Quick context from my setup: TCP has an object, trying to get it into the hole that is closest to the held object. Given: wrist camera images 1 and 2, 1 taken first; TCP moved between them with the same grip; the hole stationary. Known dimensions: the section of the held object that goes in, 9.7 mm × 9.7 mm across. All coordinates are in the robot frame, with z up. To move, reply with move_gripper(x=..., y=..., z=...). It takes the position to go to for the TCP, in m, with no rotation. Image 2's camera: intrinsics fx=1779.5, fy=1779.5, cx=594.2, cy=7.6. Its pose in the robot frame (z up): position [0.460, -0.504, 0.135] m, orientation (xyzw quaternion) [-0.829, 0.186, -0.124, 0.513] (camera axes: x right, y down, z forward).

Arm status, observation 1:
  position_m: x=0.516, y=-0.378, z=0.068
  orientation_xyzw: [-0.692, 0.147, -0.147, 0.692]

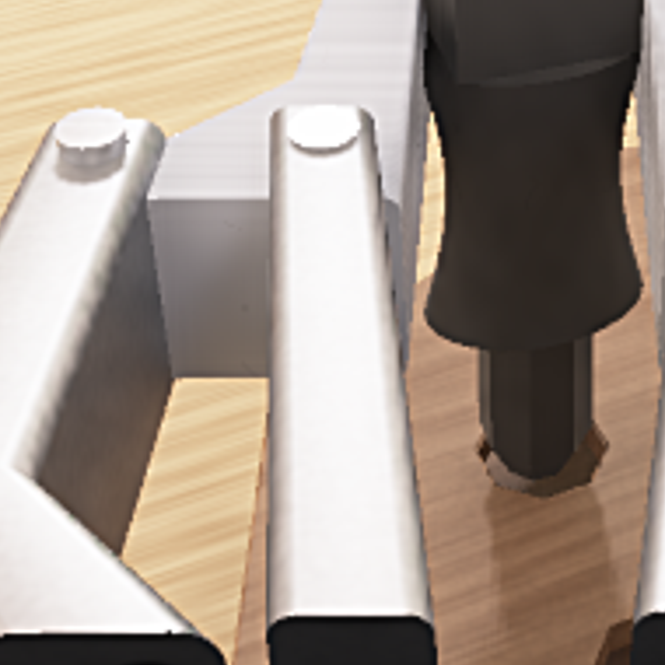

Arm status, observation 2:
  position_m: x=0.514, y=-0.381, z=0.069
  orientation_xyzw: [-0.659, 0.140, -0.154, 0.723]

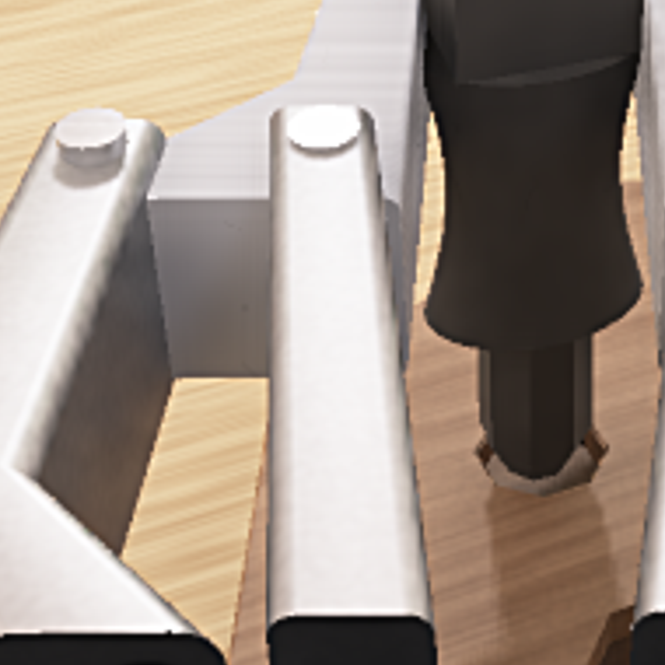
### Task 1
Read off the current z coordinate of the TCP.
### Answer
0.069 m
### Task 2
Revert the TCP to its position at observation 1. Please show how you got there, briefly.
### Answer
Now at x=0.514, y=-0.381, z=0.069
Move by x=0.002, y=0.003, z=-0.001
x: 0.514 + 0.002 = 0.516
y: -0.381 + 0.003 = -0.378
z: 0.069 - 0.001 = 0.068
=> move_gripper(x=0.516, y=-0.378, z=0.068)
